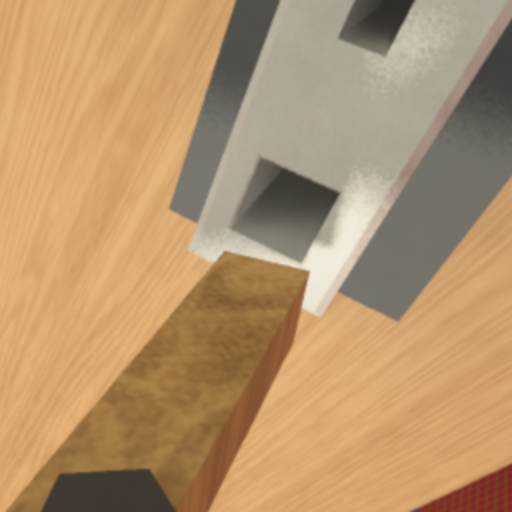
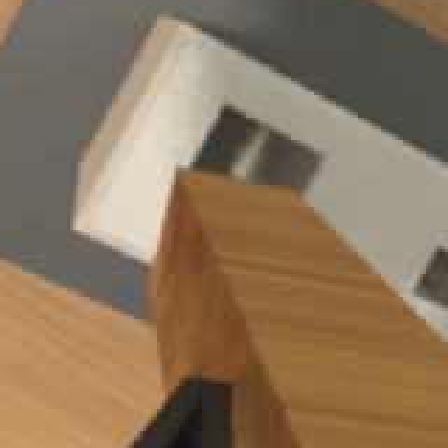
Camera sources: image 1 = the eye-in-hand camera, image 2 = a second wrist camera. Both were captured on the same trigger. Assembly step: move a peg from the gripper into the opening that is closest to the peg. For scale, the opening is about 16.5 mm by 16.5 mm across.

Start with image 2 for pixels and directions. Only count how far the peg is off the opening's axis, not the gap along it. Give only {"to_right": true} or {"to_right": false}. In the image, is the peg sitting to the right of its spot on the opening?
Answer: {"to_right": false}
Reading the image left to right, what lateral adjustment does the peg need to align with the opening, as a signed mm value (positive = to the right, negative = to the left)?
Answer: +6.5 mm
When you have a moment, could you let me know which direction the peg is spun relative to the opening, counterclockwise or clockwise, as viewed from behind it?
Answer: Counterclockwise
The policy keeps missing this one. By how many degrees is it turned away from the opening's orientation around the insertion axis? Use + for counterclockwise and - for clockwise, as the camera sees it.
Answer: 15°
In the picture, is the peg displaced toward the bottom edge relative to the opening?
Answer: Yes
